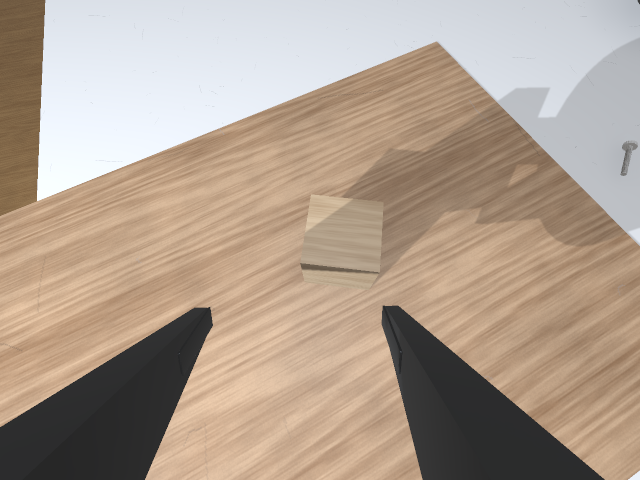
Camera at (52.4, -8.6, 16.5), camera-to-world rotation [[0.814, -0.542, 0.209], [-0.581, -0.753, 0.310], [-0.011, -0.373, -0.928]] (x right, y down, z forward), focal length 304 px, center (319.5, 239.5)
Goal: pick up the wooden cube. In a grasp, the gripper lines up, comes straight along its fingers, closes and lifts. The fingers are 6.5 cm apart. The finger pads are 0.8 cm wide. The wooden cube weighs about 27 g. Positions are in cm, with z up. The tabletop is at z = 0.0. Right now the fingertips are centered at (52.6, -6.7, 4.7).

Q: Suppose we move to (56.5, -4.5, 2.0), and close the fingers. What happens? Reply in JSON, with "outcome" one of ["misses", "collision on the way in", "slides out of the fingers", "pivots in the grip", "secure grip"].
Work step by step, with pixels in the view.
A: Open fingertips: (276, 243) and (403, 241)
Their height above the table: 2.0 cm
Way in: clear.
The fingers overlap it by 2.3 cm from their tips.
Width at the pads: 3.7 cm
Once gripped, the pads press on it head-on.
Weight: about 27 g
Center of mass: (341, 244)
The pads can hold that.
Answer: {"outcome": "secure grip"}

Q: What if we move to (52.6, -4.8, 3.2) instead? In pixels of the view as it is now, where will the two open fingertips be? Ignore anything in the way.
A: (202, 285) and (348, 283)

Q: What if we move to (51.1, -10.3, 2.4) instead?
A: (241, 420) and (403, 419)

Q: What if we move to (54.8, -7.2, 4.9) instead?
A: (268, 292) and (437, 290)

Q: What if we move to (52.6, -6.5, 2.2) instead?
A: (228, 320) and (369, 319)
